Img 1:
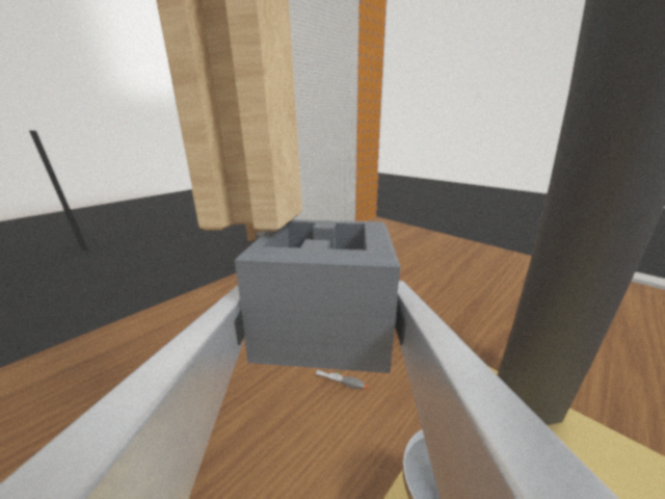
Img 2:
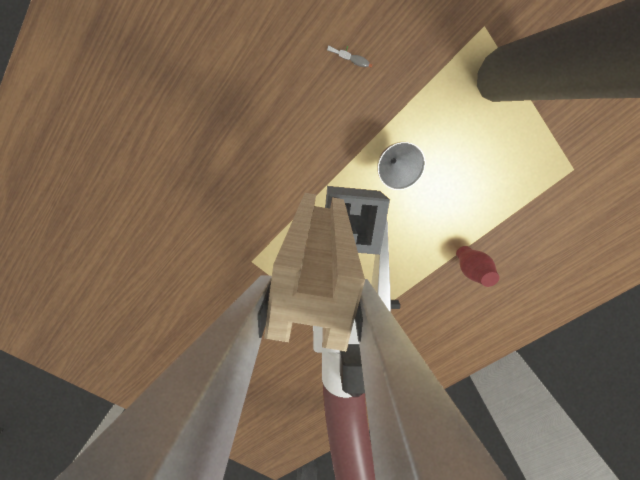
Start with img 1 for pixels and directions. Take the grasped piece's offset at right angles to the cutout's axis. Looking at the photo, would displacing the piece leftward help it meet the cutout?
No
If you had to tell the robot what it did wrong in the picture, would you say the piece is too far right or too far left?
I'd say it's too far left.
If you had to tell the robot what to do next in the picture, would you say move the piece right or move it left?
I'd say move it right.
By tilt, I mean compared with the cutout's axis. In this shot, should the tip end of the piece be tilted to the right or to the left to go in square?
It should be tilted to the left.
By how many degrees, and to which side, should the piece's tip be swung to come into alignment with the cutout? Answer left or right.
2 degrees, left
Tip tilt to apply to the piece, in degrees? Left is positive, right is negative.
+2°
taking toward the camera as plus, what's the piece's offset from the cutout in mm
-13 mm
